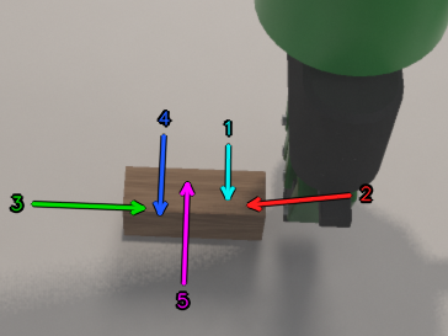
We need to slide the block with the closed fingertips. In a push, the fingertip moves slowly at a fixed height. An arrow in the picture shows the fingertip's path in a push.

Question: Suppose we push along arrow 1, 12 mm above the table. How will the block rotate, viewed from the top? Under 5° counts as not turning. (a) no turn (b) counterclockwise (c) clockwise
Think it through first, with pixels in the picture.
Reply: The push goes from [228, 145] to [227, 197].
In the picture, it goes mostly down.
The center of mass is at [193, 203].
The push's line passes right of the center of mass.
Pushing down, right of the center of mass, turns it clockwise.
Answer: c
